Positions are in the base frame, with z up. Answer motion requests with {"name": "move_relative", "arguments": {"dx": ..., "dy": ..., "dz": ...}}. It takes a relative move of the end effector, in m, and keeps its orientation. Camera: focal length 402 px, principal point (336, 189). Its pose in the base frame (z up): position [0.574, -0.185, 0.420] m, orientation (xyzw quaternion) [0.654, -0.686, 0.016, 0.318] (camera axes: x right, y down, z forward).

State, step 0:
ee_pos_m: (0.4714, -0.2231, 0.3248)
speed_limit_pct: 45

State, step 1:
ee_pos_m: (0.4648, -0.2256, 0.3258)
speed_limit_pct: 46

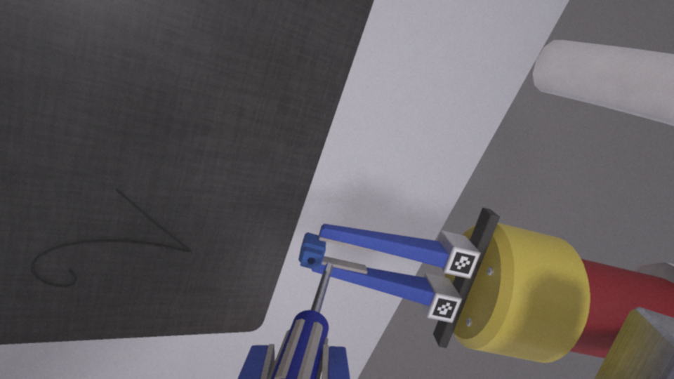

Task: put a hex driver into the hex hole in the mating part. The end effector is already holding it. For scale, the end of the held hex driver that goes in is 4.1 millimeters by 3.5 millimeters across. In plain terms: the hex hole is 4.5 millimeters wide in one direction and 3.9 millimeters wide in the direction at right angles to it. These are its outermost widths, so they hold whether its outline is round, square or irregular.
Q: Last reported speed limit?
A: 46%
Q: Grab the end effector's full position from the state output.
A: (0.4648, -0.2256, 0.3258)
